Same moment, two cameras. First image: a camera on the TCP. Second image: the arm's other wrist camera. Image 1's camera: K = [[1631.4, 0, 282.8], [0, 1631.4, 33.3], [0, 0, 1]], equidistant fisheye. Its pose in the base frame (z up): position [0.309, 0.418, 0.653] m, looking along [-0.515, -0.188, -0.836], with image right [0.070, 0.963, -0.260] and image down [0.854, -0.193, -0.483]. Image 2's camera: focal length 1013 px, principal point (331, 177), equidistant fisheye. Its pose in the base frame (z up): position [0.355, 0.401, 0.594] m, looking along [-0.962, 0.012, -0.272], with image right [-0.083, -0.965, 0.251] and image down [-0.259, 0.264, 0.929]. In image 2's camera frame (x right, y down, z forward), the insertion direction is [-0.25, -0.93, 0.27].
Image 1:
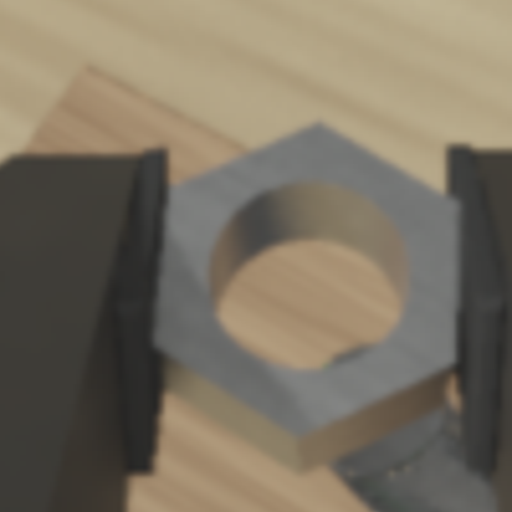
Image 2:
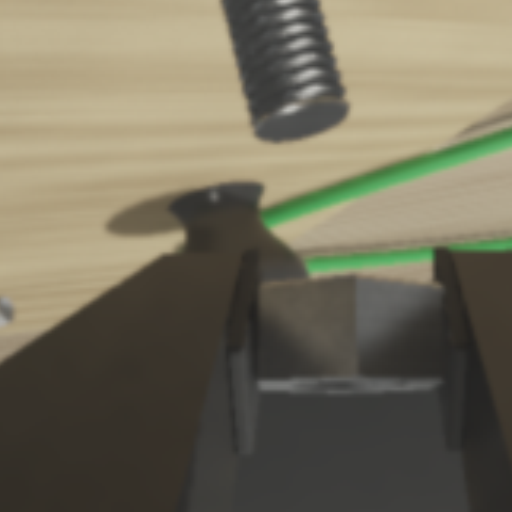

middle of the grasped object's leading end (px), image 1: (309, 326)
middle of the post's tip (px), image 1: (370, 407)
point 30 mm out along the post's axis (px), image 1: (202, 184)
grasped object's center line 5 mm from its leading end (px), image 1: (309, 288)
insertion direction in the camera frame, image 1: [0.26, 0.48, 0.84]
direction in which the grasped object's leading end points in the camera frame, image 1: [0.02, 0.50, 0.87]
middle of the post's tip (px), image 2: (302, 124)
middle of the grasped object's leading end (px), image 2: (347, 292)
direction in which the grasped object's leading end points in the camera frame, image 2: [-0.01, -0.96, 0.28]
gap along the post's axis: 13.2 mm
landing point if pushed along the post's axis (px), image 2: (303, 124)
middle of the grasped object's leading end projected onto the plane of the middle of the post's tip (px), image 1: (369, 404)

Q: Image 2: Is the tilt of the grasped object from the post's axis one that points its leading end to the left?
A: no

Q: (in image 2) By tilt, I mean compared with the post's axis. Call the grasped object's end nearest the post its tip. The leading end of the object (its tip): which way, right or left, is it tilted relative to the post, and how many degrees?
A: Right, 13.9°

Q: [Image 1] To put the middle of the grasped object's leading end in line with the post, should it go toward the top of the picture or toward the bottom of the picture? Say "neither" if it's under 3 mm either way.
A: neither
